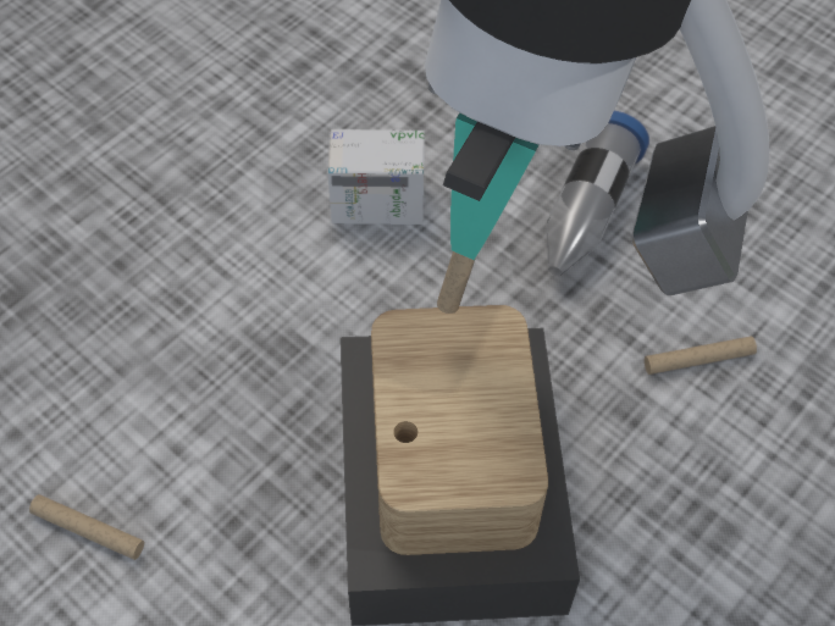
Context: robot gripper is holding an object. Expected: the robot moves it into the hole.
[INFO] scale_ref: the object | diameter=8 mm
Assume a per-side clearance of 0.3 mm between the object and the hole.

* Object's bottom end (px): (447, 305)
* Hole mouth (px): (405, 432)
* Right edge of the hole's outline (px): (417, 432)
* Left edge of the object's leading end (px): (436, 303)
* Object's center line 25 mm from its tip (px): (463, 257)
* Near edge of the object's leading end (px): (447, 313)
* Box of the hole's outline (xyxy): [393, 421, 417, 443]
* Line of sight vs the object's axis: 42°
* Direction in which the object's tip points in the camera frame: [-0.18, 0.67, 0.72]
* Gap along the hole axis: 21.4 mm
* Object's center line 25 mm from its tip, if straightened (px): (450, 264)
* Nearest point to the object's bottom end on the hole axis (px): (405, 402)
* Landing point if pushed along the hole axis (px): (445, 337)
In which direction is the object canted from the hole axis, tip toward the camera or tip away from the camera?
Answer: Toward
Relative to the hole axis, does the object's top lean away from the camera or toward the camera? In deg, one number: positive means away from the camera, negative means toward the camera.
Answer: +8
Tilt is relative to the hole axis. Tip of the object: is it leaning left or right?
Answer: Left.
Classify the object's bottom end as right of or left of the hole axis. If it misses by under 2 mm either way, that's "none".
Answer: Right
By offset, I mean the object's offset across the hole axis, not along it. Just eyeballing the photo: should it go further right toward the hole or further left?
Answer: It should go further left.
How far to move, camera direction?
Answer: 39.4 mm toward the camera.
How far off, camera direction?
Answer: 39.4 mm too far from the camera.
